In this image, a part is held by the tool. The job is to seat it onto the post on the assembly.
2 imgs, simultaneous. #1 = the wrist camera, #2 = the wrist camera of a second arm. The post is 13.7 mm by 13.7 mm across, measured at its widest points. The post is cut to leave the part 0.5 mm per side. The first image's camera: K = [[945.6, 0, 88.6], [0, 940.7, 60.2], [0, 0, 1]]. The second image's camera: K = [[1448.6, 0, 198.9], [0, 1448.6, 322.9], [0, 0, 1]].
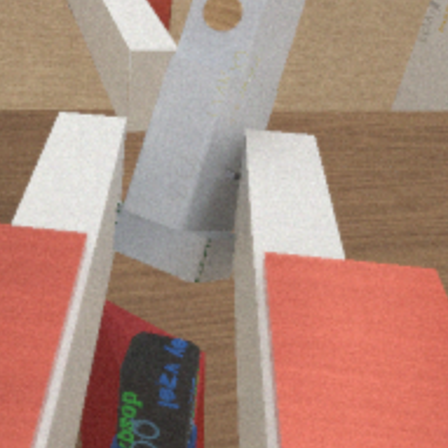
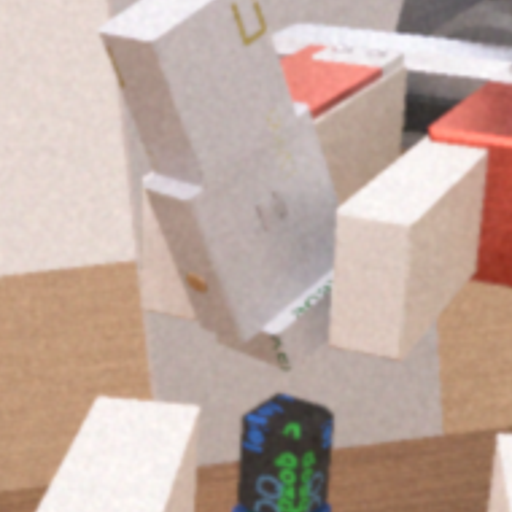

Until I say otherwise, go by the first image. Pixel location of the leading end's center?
[166, 261]
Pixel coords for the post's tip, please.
[161, 352]
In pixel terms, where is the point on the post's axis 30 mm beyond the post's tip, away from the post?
[172, 213]
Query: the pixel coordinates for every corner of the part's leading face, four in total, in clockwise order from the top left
[99, 244], [144, 242], [231, 278], [193, 284]
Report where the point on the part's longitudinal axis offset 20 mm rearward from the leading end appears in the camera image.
[199, 161]
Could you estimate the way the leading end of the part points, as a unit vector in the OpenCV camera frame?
[-0.30, 0.95, 0.00]
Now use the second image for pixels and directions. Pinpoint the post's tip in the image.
[288, 408]
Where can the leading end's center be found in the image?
[290, 324]
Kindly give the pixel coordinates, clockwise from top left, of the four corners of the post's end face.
[249, 410], [278, 392], [328, 406], [300, 426]
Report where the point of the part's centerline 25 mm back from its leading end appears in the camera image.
[248, 207]
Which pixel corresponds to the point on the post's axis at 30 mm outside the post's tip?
[299, 251]
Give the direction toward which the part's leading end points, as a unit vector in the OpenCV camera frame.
[0.31, 0.77, 0.55]
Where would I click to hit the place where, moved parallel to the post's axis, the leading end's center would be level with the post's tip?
[283, 416]
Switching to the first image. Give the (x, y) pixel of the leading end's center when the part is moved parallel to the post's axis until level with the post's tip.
[160, 340]
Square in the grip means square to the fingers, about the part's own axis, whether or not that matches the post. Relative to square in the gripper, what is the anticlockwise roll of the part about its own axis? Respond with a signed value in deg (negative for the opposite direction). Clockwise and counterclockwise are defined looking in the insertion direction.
-23
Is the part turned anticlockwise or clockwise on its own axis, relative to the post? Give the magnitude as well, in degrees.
Clockwise, 17°
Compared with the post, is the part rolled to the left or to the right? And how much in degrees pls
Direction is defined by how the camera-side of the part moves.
Left, 17°
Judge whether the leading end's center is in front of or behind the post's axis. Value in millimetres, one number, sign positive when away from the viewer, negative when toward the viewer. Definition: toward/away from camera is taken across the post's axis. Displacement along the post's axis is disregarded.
+3.7
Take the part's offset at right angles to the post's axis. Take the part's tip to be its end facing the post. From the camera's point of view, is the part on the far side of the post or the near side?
The far side
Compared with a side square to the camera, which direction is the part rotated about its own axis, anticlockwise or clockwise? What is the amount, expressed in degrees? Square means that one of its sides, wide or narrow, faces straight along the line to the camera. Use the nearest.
Clockwise, 21°
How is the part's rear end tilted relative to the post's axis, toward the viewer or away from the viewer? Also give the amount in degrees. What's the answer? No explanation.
Away, 21°
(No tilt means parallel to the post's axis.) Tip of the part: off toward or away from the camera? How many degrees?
Toward, 21°
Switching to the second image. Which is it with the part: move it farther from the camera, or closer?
Move it farther from the camera, 3.6 mm.
